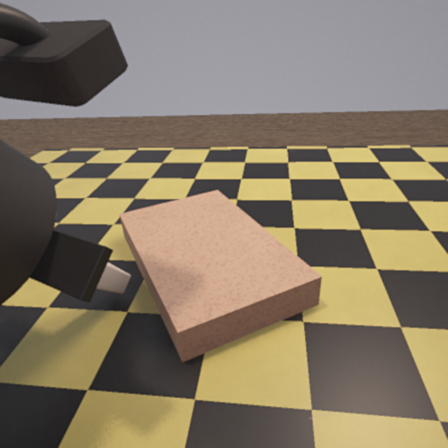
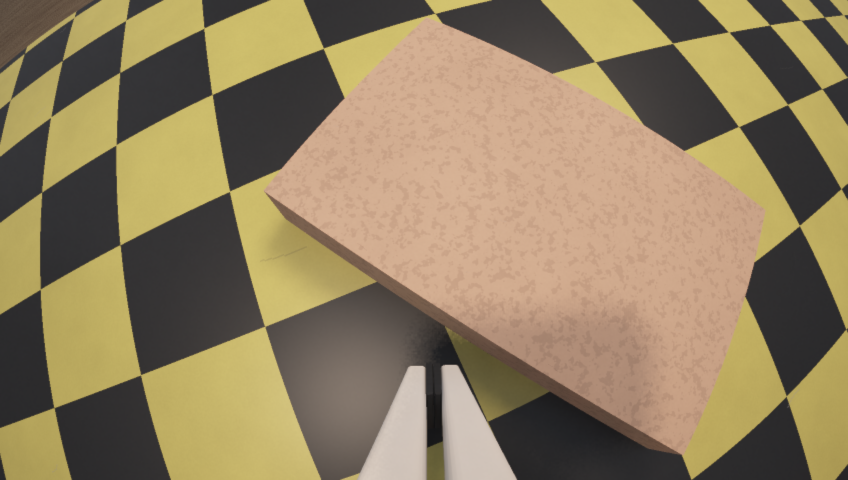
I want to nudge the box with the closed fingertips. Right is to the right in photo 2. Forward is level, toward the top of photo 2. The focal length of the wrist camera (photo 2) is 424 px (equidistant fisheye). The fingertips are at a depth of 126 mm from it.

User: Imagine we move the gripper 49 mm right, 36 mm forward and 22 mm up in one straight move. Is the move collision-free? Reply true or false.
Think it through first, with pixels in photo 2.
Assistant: Path of the gripper's tip: (433, 381) to (598, 248)
Height above the table: 10 mm to 32 mm
After 12 mm, a finger hits the box at (488, 341).
Answer: false
